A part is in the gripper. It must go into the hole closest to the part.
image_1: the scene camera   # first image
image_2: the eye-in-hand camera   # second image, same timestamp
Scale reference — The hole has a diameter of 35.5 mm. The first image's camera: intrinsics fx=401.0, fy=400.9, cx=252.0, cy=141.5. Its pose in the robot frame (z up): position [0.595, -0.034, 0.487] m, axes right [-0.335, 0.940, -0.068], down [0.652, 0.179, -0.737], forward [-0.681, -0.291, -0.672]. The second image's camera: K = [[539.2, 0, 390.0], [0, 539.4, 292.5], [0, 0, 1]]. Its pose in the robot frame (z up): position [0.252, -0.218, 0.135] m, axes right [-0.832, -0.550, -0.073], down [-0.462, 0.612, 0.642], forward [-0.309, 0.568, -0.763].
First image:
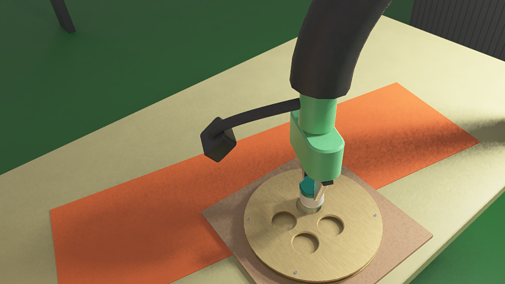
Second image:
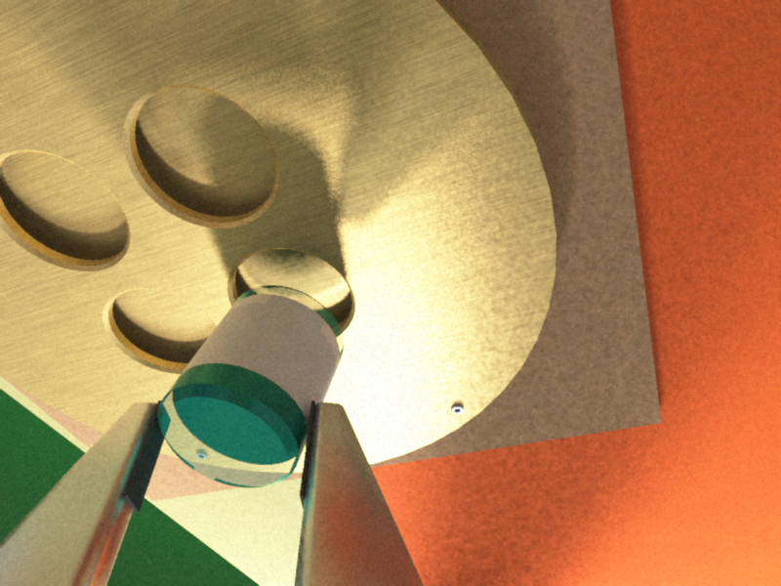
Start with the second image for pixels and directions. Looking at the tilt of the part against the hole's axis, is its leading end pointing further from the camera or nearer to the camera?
further
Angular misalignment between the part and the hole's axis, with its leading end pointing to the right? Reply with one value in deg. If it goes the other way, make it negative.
9
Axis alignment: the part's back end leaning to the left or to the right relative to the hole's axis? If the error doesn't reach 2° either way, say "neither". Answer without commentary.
left
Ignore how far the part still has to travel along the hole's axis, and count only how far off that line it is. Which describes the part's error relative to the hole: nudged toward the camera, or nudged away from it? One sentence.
It's nudged away from the camera.
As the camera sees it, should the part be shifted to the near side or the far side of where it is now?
the near side
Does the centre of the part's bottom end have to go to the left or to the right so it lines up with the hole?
left
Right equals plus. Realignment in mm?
-2 mm
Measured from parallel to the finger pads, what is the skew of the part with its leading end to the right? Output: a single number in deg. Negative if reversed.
11
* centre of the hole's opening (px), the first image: (308, 204)
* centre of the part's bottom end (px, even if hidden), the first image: (311, 200)
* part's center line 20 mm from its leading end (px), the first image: (311, 193)
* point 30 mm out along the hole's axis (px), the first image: (309, 191)
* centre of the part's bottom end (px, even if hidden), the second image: (289, 330)
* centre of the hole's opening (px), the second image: (291, 300)
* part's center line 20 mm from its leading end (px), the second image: (262, 378)
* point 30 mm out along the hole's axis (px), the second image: (265, 379)
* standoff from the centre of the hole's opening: 7 mm
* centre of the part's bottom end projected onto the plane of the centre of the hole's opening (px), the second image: (294, 313)
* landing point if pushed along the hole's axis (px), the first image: (311, 203)
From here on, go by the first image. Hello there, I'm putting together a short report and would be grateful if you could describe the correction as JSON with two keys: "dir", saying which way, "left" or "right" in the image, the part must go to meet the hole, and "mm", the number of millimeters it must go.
{"dir": "left", "mm": 5}
